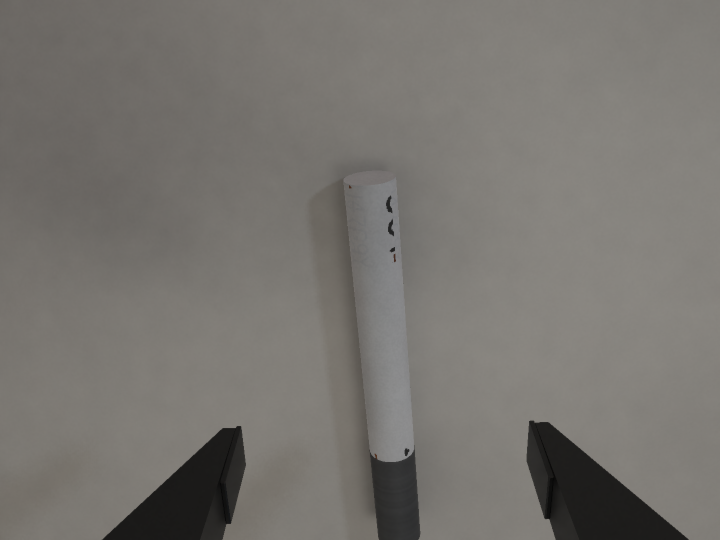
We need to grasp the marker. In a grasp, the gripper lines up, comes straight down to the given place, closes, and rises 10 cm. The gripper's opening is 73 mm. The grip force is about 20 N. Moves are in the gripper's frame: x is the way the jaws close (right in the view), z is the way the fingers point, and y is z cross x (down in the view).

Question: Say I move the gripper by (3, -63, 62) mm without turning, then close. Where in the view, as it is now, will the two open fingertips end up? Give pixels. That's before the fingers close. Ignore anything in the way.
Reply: (267, 147) and (508, 140)

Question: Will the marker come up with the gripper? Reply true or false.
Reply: false
